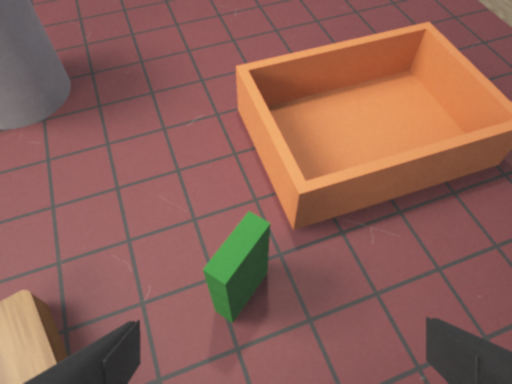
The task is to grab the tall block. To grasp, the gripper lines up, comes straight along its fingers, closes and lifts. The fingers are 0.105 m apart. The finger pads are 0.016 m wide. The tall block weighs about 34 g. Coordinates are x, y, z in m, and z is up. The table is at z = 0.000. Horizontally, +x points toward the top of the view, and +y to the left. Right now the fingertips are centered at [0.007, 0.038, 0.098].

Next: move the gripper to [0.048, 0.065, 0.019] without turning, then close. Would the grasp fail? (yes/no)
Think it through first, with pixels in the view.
Open fingertips: [138, 301] and [315, 299]
Their height above the table: 0.019 m
Way in: clear.
The fingers overlap it by 0.025 m from their tips.
Width at the pads: 0.020 m
Once gripped, the pads press on it head-on.
Weight: about 34 g
Center of mass: [240, 271]
The pads can hold that.
Answer: no
